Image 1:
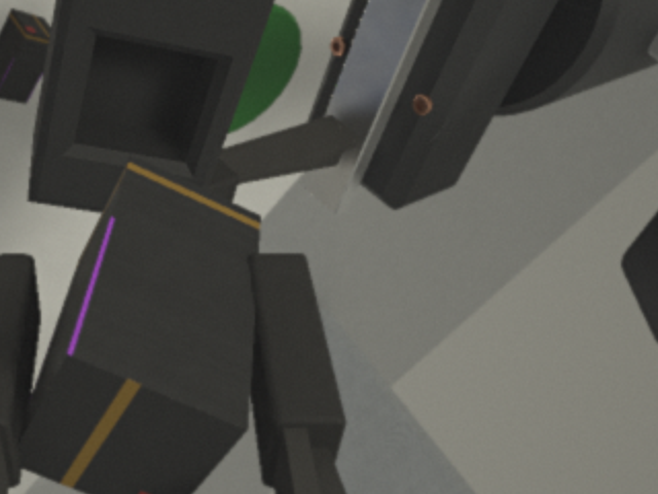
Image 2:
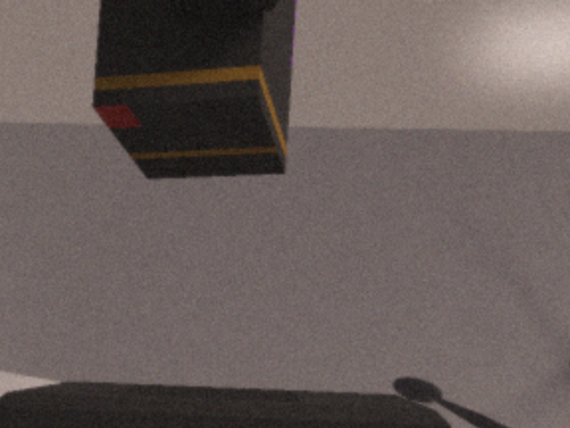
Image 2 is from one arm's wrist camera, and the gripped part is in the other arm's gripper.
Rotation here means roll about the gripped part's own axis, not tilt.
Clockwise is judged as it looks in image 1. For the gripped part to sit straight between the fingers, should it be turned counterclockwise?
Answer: Yes
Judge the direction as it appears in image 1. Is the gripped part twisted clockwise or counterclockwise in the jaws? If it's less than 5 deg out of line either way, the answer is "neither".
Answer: Clockwise
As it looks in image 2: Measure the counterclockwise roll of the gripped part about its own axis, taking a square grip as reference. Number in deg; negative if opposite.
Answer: +24.0
